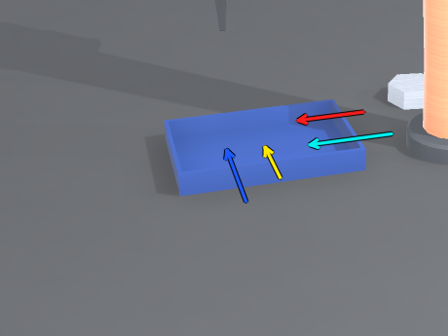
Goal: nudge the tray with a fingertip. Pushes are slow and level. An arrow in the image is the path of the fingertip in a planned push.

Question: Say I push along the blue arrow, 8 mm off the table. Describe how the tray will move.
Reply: It slides, and turns clockwise by about 30° (seen from above).
